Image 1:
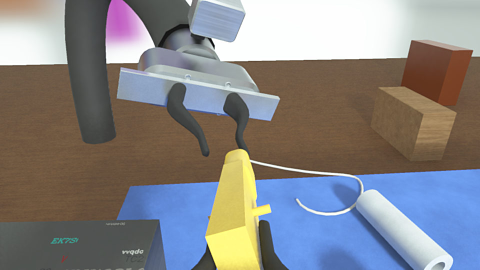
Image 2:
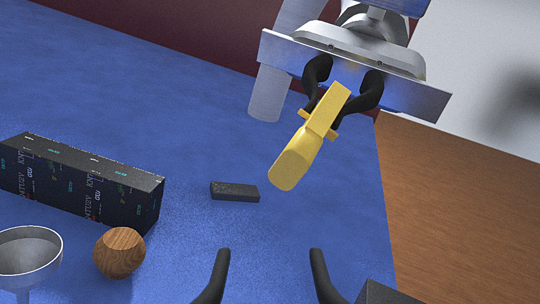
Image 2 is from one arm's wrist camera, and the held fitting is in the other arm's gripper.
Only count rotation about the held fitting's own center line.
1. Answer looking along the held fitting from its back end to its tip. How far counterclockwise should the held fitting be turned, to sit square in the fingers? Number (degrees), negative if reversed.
-17
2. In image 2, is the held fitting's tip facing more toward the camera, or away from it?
Toward
